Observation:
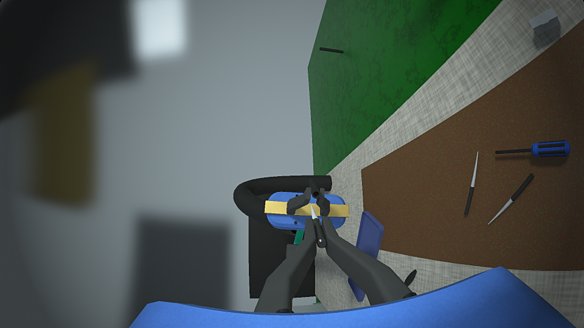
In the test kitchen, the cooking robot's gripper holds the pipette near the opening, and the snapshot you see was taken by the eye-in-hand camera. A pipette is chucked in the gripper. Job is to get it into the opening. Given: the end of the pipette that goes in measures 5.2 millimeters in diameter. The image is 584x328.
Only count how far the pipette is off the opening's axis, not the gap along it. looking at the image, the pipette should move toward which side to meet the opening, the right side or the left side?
the right side
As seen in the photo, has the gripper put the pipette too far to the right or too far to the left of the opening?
It has put it too far to the left.
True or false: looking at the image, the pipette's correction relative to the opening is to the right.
True
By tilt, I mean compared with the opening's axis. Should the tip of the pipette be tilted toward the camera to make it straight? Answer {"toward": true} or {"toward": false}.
{"toward": true}
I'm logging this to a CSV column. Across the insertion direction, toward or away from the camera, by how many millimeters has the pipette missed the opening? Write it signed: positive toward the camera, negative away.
-2
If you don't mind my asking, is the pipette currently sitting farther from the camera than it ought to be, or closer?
farther
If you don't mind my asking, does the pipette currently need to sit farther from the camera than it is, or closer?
closer
